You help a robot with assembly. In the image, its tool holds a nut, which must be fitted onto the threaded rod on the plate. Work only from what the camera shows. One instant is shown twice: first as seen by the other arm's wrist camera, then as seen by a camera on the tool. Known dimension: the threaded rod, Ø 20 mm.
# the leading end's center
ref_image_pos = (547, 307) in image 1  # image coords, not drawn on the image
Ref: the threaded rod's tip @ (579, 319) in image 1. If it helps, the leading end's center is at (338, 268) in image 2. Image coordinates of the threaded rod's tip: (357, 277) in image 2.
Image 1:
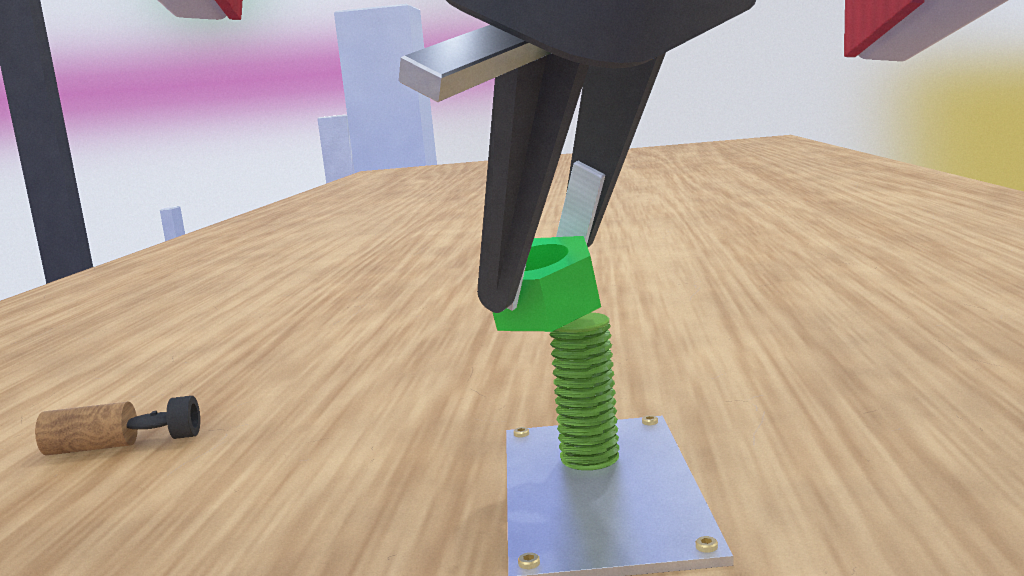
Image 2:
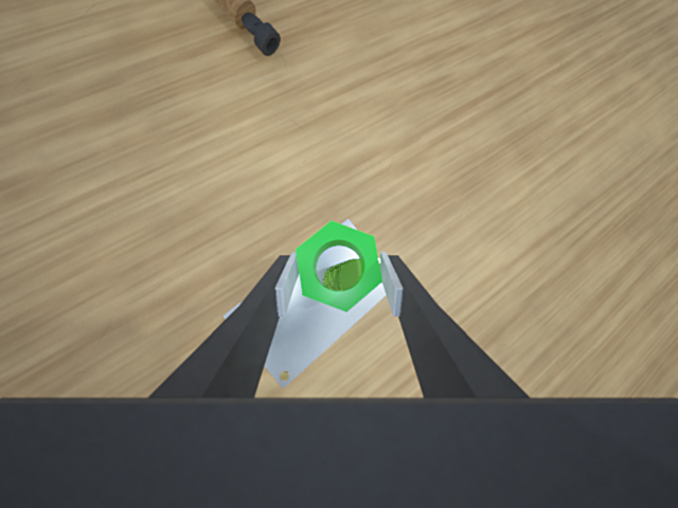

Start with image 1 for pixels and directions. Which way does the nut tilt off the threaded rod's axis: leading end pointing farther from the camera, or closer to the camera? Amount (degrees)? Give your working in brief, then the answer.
Leading end at (547, 307)
10 mm back along its center line: (540, 278)
If it were straight, that would be at (544, 276)
The difference has a component of 1.1 px closer to the camera
At about 0.67 px/mm, that's 1.1 / 0.67 = 1.6 mm
Its rear end leans asin(1.6 / 10) = 9° that way, so its leading end points farther from the camera
Answer: Farther, 9°
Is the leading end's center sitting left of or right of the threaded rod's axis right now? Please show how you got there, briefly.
Leading end at (547, 307), threaded rod at (579, 319)
Gap along the axis ≈ 6.2 mm
Pushed straight on, it lands at (548, 327)
Its miss has a component of 31.0 px left
Scale that way ≈ 3.19 px/mm
Offset = 31.0 / 3.19 = 9.7 mm
Answer: Left
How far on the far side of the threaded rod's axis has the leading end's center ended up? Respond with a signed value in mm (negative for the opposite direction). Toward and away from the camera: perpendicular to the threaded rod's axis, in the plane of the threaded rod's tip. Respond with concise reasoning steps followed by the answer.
Image 1: leading end at (547, 307), threaded rod at (579, 319)
Image 2: leading end at (338, 268), threaded rod at (357, 277)
Let g be the gap along the axis, d the offset away from image 1's camera, and s the offset to the right in image 1
s ≈ -9.7 mm
In image 1 it looks 4.4 mm out along the axis: 0.97 g + 0.25 d = 4.4
In image 2 it looks -8.1 mm out along the axis: 0.28 g + 0.82 d + 0.5 s = -8.1
Solving: g = 6.1 mm, d = -6.0 mm
Answer: -6.0
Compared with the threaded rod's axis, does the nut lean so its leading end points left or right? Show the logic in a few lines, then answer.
Leading end at (547, 307)
10 mm back along its center line: (540, 278)
If it were straight, that would be at (544, 276)
The difference has a component of 4.3 px left
At about 3.27 px/mm, that's 4.3 / 3.27 = 1.3 mm
Its rear end leans asin(1.3 / 10) = 7° that way, so its leading end points right
Answer: Right
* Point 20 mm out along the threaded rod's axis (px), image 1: (574, 257)
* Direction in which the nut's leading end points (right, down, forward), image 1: [0.22, 0.90, 0.37]
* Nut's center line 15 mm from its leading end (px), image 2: (338, 265)
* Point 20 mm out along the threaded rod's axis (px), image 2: (371, 276)
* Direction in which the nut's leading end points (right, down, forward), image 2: [0.00, 0.12, 0.99]
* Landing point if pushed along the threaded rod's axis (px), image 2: (336, 269)
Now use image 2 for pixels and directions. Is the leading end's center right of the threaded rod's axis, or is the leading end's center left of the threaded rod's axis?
Left
